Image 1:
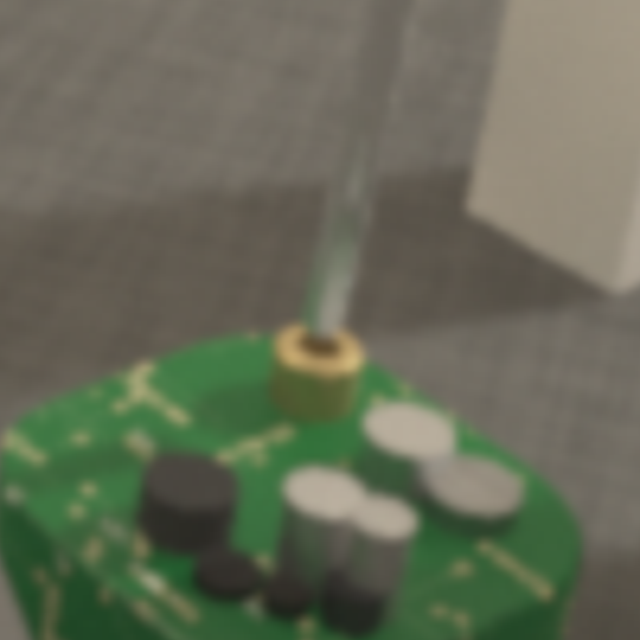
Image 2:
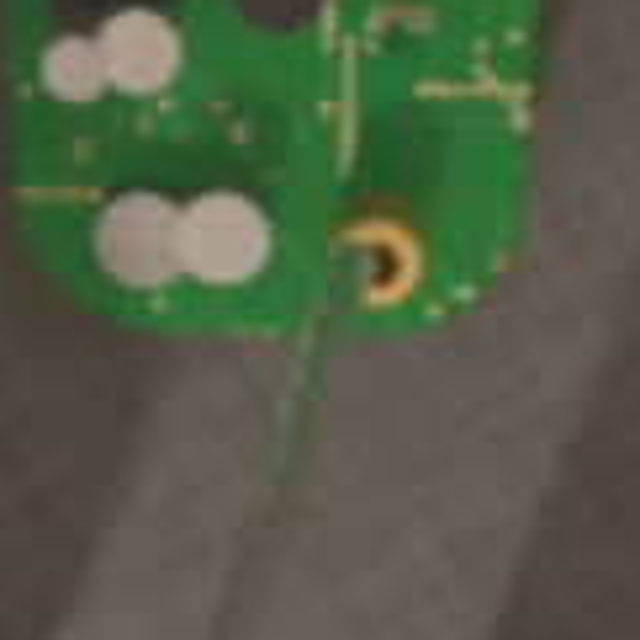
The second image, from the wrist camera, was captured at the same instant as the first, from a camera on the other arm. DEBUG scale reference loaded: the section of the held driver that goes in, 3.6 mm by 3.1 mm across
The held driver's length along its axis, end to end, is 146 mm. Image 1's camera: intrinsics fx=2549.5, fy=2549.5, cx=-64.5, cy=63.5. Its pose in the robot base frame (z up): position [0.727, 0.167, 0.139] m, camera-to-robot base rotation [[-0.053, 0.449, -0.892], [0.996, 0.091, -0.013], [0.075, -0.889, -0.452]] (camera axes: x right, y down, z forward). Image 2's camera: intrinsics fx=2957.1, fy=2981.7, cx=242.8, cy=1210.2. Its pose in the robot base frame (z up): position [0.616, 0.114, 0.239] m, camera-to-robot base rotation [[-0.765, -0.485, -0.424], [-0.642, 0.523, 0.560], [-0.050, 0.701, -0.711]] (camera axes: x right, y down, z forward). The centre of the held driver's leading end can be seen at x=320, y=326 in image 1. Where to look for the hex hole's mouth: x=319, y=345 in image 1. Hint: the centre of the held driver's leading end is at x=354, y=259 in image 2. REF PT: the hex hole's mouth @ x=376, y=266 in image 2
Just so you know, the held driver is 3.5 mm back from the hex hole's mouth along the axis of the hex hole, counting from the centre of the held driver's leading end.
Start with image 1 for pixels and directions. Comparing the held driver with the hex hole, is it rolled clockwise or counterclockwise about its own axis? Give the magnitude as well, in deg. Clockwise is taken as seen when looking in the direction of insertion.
Can't tell exactly from this view: somewhere between 13° clockwise and 16° counterclockwise. A closer look or another angle would help.
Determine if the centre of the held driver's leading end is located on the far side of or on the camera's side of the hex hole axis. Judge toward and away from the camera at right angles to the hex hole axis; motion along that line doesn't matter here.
camera's side
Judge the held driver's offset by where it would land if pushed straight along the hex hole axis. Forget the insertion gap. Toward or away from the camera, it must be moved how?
Away from the camera
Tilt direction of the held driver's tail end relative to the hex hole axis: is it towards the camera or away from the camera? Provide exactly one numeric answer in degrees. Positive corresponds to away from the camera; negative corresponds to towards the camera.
-7
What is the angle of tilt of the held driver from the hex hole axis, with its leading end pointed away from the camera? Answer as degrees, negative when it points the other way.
7
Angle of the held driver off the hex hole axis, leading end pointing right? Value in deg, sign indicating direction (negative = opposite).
-2
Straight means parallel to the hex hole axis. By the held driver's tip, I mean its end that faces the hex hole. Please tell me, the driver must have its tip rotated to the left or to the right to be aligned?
To the right.
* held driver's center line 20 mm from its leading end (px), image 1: x=365, y=129
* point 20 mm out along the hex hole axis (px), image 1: x=355, y=135
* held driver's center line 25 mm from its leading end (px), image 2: x=308, y=407
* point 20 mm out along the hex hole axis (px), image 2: x=371, y=398
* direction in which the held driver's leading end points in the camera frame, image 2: [0.16, -0.65, 0.75]
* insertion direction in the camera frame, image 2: [0.05, -0.70, 0.71]
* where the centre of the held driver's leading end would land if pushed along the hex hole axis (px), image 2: x=355, y=238
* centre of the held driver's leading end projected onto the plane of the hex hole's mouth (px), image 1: x=314, y=362
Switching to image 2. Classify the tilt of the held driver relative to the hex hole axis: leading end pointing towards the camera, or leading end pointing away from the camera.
away
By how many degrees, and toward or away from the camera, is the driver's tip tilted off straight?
4 degrees, away from the camera.
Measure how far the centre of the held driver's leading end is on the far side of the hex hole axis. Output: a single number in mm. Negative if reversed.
-2
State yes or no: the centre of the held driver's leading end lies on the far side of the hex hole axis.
no
